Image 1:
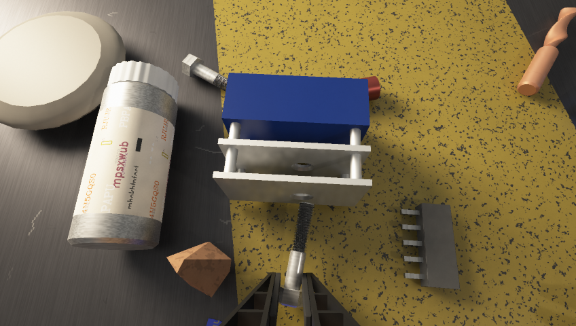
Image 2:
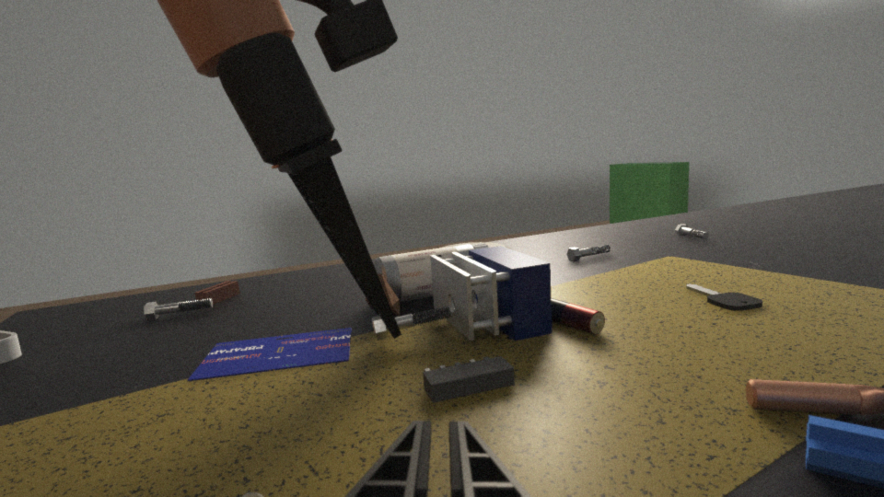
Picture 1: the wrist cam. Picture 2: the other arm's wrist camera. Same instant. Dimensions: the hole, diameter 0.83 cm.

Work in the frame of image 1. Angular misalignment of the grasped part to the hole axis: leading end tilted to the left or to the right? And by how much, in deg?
8 degrees right

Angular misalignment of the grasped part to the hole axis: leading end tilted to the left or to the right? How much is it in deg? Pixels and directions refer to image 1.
8 degrees right

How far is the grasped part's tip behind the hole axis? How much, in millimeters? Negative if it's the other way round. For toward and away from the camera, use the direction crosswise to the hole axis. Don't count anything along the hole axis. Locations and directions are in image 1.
4

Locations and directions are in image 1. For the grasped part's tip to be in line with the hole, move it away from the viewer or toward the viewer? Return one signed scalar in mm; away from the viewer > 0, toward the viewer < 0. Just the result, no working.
-4

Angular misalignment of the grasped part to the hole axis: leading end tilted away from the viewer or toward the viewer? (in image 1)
toward

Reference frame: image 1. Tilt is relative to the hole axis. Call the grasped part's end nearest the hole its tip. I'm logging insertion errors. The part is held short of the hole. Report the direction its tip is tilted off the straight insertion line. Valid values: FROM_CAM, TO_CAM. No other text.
TO_CAM
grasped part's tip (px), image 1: (307, 203)
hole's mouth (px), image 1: (301, 196)
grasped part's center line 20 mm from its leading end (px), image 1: (299, 243)
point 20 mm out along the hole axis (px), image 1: (299, 238)
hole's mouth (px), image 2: (451, 302)
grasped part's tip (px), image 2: (450, 311)
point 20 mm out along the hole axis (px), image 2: (420, 308)
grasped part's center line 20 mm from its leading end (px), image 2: (418, 318)
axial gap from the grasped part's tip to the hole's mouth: 2 mm
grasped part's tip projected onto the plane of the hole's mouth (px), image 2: (453, 311)
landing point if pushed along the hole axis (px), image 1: (307, 199)
